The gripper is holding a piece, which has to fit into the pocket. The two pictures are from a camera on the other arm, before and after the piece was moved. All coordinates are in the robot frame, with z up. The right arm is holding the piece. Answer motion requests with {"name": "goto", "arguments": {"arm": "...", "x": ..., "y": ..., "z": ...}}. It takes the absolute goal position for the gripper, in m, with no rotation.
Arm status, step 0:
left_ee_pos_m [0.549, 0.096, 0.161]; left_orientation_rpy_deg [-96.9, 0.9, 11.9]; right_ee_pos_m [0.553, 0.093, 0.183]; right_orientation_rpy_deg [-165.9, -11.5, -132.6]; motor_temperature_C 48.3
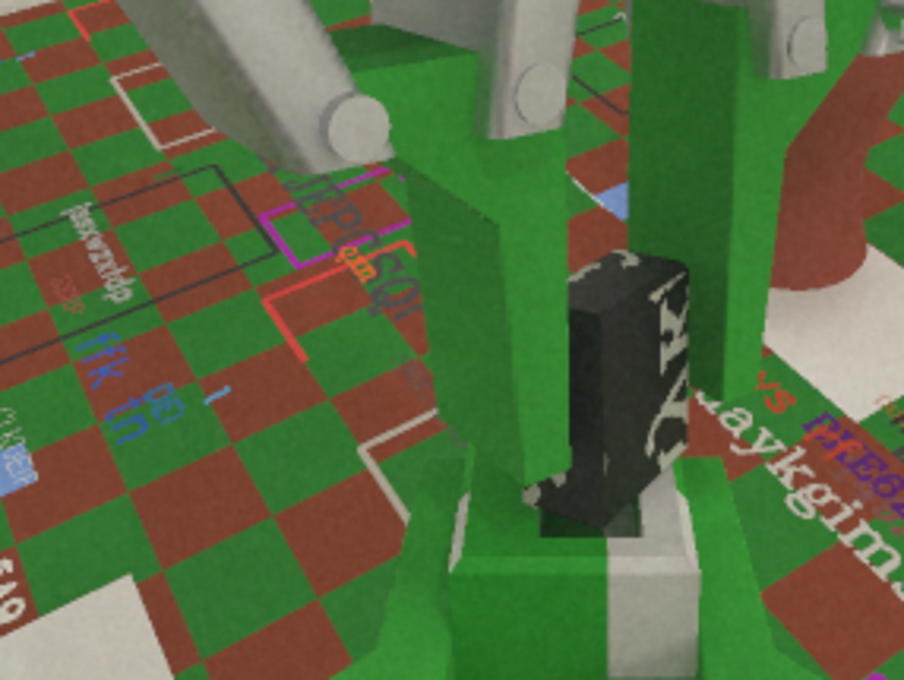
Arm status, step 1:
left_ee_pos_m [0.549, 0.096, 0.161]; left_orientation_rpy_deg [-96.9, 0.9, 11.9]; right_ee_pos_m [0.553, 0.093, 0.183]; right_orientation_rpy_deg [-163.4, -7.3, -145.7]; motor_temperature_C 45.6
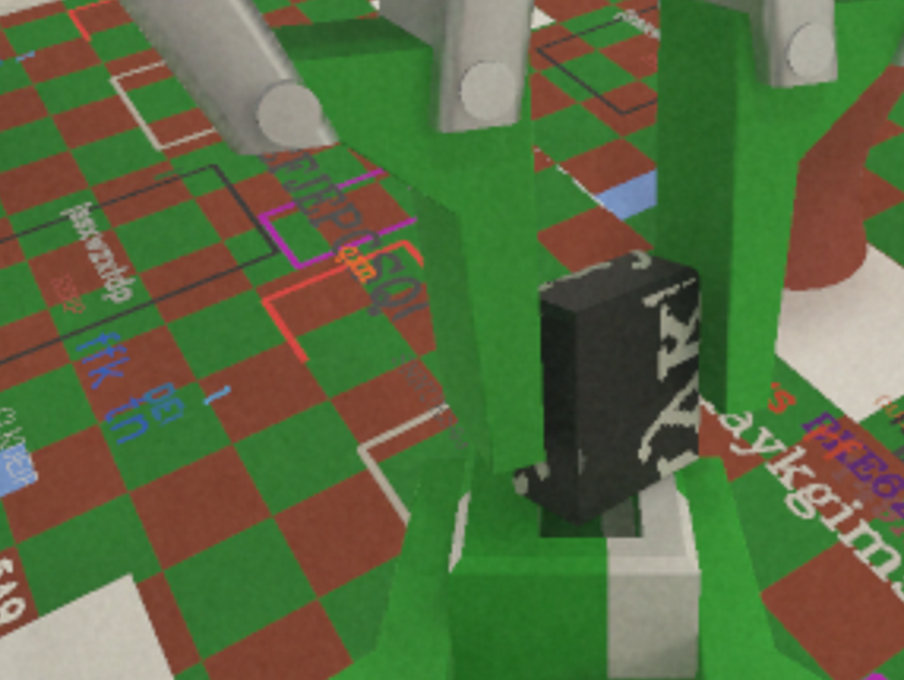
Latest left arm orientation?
[-96.9, 0.9, 11.9]
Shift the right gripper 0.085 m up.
{"name": "goto", "arguments": {"arm": "right", "x": 0.553, "y": 0.093, "z": 0.268}}
